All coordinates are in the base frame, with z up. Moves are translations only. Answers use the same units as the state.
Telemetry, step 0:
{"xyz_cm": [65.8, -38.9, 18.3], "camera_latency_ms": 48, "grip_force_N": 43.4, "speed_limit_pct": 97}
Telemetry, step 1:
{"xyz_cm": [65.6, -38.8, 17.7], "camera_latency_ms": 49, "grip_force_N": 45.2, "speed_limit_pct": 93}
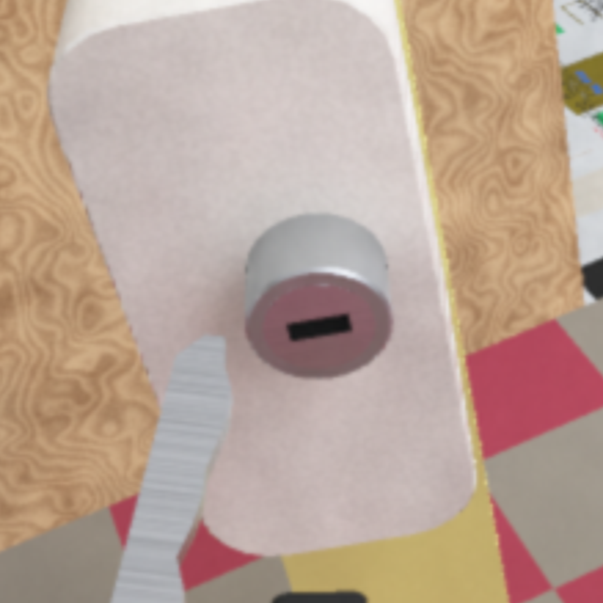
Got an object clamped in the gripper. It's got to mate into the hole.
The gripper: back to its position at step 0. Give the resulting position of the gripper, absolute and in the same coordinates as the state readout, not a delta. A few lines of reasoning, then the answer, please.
Now at [65.6, -38.8, 17.7]
Move by [0.2, -0.1, 0.6]
x: 65.6 + 0.2 = 65.8
y: -38.8 - 0.1 = -38.9
z: 17.7 + 0.6 = 18.3
Answer: [65.8, -38.9, 18.3]
